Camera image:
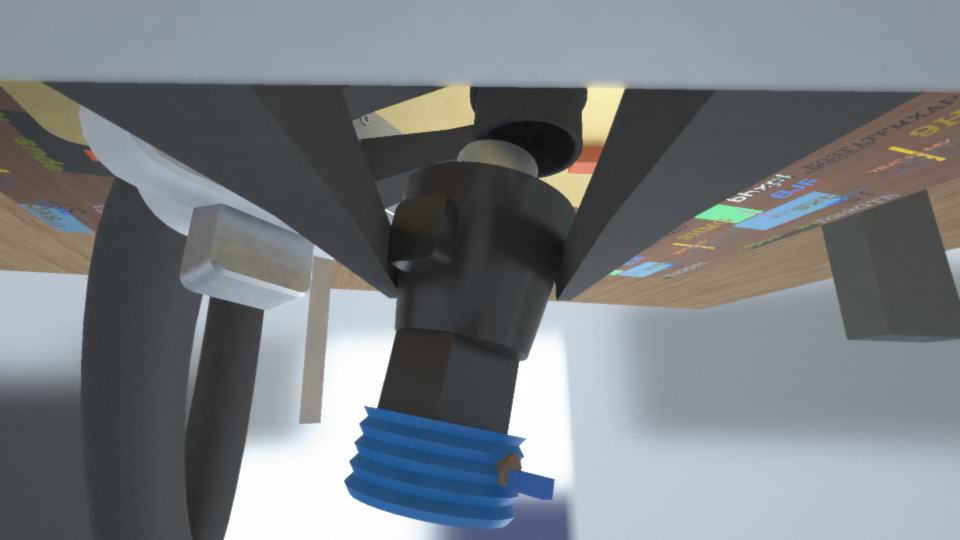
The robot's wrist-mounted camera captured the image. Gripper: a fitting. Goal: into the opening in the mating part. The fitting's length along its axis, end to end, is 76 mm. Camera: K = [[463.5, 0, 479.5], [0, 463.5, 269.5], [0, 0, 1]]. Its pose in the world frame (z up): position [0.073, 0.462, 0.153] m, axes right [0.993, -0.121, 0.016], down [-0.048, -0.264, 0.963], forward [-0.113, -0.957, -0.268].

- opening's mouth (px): (526, 151)
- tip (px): (498, 162)
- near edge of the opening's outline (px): (529, 121)
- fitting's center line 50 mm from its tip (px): (456, 367)
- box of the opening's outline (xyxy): [480, 122, 574, 176]
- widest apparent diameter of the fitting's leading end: 76 px
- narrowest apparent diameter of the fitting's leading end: 41 px
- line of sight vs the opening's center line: 56°
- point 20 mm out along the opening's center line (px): (525, 228)
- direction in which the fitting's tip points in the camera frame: [0.19, -0.93, 0.31]
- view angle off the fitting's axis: 59°
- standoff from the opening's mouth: 1.5 mm
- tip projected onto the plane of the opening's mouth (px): (498, 157)
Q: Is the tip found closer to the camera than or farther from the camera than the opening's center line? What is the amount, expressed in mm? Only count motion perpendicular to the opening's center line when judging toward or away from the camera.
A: farther, 2.7 mm
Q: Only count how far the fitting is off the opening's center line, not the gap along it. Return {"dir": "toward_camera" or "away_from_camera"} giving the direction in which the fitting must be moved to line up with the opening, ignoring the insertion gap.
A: {"dir": "toward_camera"}
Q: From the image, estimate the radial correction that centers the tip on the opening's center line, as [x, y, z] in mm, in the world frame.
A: [7.0, 2.3, 0.2]
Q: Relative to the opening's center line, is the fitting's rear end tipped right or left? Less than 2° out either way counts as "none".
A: left
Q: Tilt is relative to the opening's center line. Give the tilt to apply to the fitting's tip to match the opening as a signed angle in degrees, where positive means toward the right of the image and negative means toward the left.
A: -8°
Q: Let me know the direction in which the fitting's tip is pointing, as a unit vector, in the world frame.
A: [0.20, -0.08, -0.98]
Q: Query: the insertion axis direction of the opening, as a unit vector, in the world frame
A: [0.06, -0.08, -1.00]
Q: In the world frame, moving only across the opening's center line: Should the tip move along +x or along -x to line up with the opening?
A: +x
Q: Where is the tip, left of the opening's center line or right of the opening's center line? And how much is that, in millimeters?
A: left, 6.8 mm
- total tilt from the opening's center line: 8°
